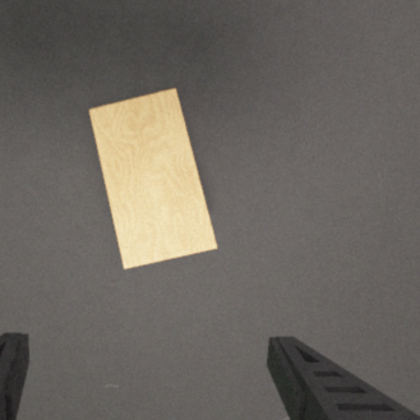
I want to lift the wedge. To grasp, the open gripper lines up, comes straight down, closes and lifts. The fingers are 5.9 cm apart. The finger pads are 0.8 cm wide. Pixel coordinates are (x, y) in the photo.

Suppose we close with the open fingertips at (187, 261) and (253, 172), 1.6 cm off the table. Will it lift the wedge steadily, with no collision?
No
